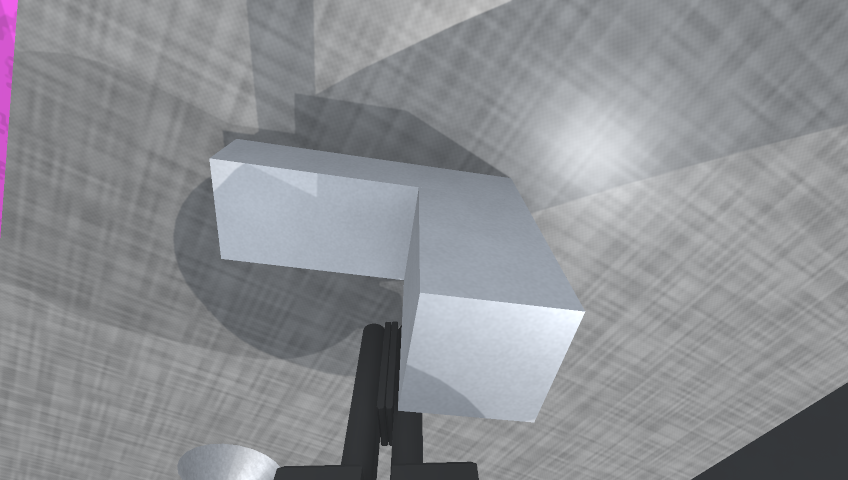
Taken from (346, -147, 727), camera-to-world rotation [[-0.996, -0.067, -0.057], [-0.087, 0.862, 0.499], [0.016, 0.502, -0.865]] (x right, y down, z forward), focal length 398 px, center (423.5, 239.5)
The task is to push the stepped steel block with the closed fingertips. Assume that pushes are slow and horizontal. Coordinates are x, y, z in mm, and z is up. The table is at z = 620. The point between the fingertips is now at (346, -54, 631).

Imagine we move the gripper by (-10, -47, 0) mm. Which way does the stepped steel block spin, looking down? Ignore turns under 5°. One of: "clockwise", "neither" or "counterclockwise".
counterclockwise

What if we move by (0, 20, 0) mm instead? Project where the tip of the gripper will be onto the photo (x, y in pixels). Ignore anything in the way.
(390, 381)

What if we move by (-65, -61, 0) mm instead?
(655, 178)

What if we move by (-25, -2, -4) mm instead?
(468, 331)

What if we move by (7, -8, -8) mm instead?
(372, 305)

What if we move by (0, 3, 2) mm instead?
(392, 350)
